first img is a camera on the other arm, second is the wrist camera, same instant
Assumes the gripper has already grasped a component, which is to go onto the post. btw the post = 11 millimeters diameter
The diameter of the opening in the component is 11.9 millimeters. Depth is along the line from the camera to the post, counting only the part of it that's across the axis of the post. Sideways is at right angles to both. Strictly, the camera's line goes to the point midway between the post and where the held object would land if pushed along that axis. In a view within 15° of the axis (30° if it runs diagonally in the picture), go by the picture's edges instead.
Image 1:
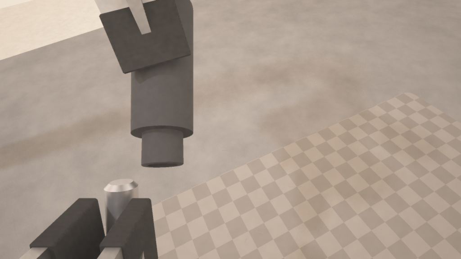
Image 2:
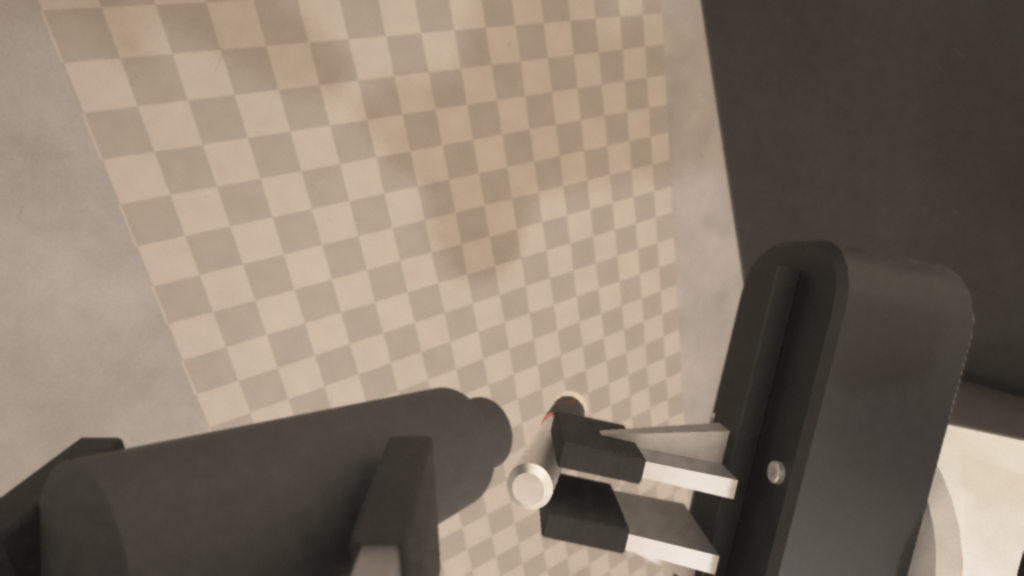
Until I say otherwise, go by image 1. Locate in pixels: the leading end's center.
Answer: (162, 165)
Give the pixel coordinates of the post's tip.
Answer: (121, 181)
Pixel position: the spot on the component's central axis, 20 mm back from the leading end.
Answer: (163, 118)
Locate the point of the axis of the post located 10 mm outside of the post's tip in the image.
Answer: (120, 153)
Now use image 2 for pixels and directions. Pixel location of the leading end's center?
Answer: (483, 432)
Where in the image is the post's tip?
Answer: (528, 489)
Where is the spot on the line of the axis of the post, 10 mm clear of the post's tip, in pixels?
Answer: (519, 506)
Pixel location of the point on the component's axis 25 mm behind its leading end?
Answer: (405, 462)
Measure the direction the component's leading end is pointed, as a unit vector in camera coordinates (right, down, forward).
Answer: [0.54, 0.00, 0.84]
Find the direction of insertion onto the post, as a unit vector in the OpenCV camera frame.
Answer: [0.22, -0.01, 0.97]
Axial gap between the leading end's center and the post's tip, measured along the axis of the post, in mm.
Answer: 2.9 mm
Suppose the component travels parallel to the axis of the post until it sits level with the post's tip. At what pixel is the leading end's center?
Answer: (486, 429)
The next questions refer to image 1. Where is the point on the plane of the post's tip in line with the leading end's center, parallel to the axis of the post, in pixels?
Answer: (163, 172)
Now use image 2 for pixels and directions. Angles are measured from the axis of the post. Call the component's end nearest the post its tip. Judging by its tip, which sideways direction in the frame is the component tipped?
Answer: Right
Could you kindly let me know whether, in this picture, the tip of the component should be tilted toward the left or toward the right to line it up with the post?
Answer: The tip should be tilted toward the left.
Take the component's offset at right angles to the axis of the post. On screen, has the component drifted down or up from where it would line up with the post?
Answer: Up
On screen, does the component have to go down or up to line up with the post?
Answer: Down
